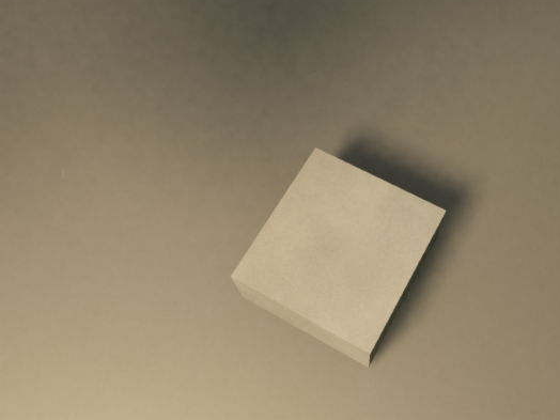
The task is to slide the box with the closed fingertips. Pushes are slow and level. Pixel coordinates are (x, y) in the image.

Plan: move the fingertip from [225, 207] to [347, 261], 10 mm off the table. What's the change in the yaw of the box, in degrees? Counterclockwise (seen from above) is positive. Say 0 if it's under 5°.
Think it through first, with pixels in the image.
In the image, it goes mostly right.
The center of mass is at [341, 254].
The push's line passes through the center of mass.
Pushing right, through the center of mass, slides it with almost no turn.
Answer: 0
